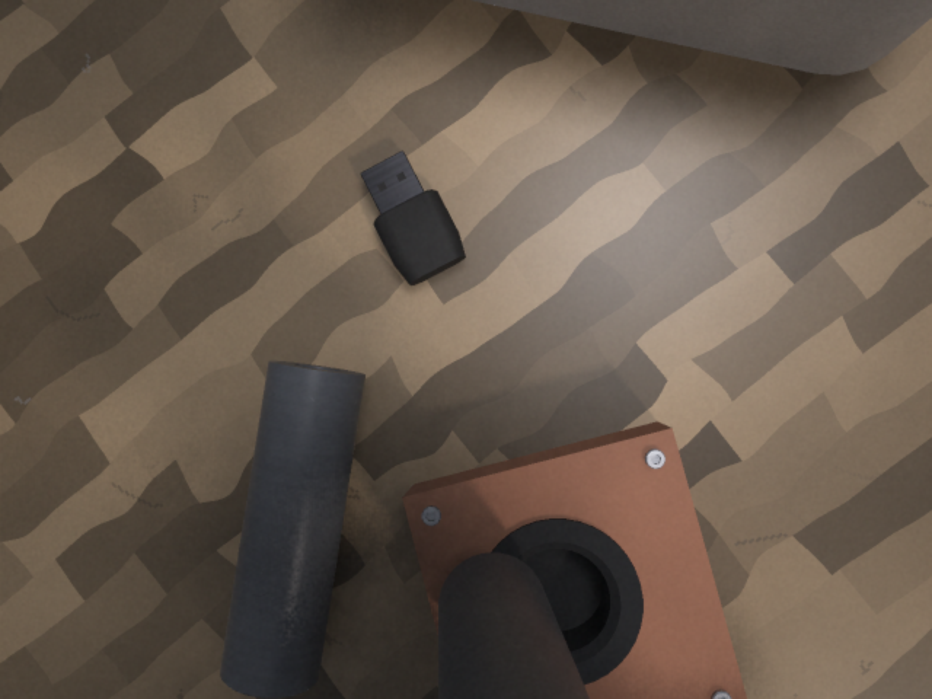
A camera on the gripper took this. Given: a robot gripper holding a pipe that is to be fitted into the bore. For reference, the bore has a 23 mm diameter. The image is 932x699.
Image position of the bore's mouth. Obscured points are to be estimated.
(558, 603)
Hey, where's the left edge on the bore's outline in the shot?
(506, 603)
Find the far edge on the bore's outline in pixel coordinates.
(559, 656)
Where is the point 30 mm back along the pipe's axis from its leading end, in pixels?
(505, 672)
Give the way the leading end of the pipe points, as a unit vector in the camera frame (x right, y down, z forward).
[-0.05, 0.00, 1.00]
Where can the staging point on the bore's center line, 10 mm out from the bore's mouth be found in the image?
(561, 620)
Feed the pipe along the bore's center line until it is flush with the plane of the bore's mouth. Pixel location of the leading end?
(493, 594)
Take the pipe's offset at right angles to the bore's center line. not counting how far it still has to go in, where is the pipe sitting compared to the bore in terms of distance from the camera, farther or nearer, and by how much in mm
nearer, 2.0 mm
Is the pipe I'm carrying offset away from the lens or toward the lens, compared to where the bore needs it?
It's offset toward the lens.
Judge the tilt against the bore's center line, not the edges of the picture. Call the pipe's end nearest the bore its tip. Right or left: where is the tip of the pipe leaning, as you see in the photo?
left
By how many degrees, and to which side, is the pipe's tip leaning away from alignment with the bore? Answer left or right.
7 degrees, left
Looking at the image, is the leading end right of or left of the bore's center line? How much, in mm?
left, 14.3 mm
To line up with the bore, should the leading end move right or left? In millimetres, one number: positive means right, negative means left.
14.3
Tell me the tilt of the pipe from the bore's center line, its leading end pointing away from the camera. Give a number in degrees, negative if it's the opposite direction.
-2
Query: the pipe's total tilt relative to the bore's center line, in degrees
7°
